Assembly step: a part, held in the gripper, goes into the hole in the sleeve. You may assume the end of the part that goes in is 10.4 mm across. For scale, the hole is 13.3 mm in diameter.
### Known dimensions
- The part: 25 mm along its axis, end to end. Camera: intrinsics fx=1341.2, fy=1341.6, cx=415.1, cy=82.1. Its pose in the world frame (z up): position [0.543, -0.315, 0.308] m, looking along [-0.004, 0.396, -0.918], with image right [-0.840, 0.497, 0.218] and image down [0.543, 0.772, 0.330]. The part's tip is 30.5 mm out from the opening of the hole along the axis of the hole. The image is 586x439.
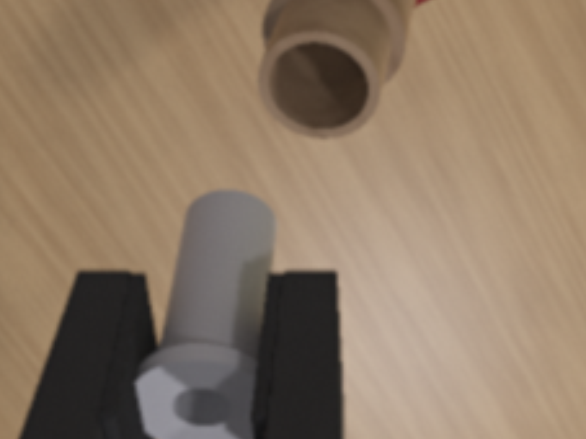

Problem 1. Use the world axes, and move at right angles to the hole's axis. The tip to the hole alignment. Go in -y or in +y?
+y

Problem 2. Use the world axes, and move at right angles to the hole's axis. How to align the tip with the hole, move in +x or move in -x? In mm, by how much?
-x, 4.2 mm

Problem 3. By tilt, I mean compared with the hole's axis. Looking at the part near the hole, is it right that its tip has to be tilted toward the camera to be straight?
No

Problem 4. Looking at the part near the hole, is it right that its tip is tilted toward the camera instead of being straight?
Yes

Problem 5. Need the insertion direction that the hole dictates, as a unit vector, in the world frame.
[-0.35, 0.00, -0.93]

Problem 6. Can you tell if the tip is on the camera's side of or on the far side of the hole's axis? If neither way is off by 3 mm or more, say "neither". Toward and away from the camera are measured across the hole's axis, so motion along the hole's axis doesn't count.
neither

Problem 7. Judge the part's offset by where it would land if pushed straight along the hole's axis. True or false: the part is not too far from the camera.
False

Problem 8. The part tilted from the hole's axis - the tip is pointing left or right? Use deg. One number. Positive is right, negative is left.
-7.5

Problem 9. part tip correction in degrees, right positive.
7.5
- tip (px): (230, 223)
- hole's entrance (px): (318, 86)
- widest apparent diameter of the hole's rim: 102 px
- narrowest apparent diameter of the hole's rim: 86 px
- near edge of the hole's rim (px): (332, 44)
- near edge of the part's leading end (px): (241, 191)
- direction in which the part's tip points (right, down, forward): [0.00, -0.62, 0.79]
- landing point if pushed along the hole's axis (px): (280, 86)
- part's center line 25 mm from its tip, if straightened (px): (175, 378)
